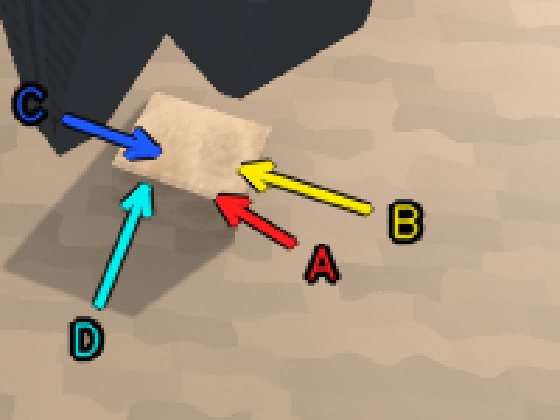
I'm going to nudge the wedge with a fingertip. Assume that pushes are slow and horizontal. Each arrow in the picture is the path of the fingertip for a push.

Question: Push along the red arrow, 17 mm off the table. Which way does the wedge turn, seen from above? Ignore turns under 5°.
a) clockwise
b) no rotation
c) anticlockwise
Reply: a
